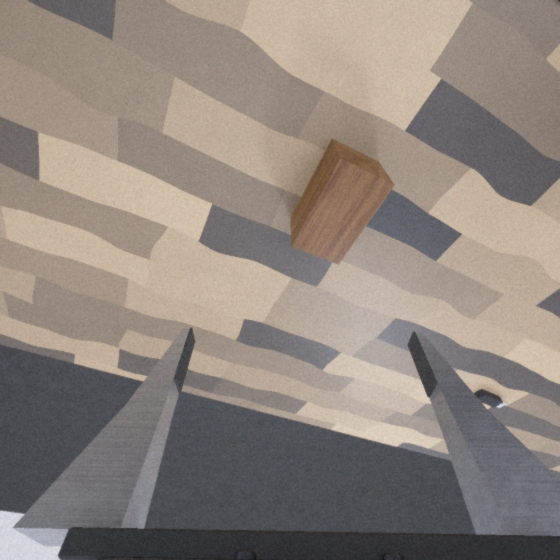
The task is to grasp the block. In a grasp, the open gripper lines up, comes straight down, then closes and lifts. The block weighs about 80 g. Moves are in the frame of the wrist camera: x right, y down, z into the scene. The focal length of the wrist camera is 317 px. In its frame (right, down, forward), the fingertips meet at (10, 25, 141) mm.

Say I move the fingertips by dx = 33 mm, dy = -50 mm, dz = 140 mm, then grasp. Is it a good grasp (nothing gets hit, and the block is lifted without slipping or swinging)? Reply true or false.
false
